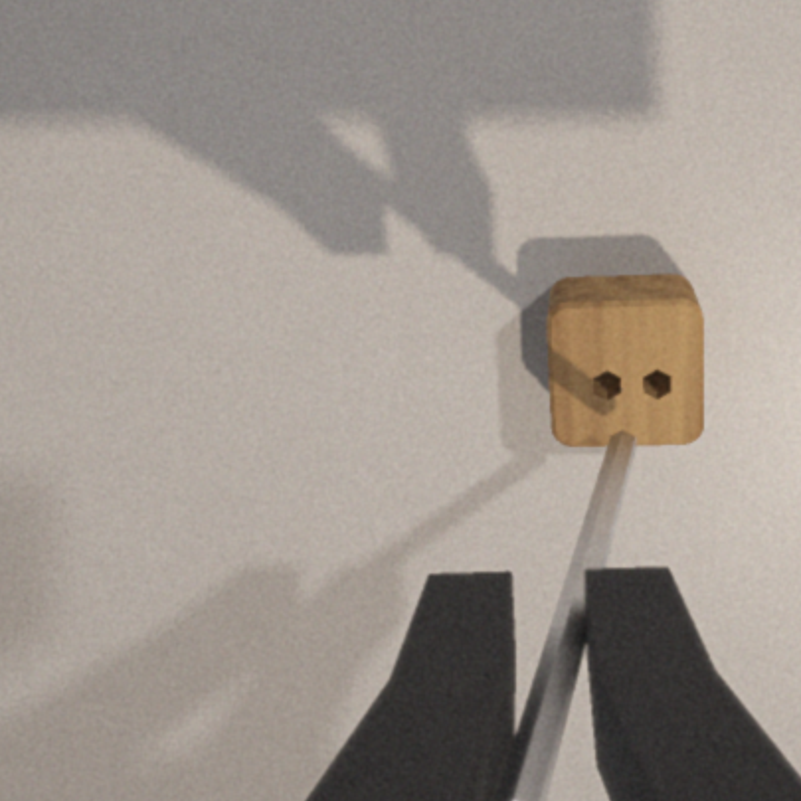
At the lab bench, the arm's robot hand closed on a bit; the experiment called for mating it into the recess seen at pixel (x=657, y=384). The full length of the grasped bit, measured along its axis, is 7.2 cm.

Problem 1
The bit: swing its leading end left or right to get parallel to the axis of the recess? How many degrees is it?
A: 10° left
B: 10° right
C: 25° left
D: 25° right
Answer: A

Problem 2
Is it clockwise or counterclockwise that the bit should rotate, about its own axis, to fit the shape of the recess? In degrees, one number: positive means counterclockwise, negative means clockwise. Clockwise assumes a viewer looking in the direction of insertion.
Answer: 0

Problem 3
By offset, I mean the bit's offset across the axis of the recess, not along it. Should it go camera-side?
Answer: Yes.

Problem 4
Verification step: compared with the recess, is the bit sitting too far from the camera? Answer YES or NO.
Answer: YES
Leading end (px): [623, 442]
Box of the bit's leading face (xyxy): [610, 429, 635, 454]
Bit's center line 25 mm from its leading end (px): [598, 528]
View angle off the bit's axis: 27°
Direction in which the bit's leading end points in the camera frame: [0.22, -0.25, 0.94]
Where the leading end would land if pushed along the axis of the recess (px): [621, 423]
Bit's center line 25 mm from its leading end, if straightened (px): [631, 526]
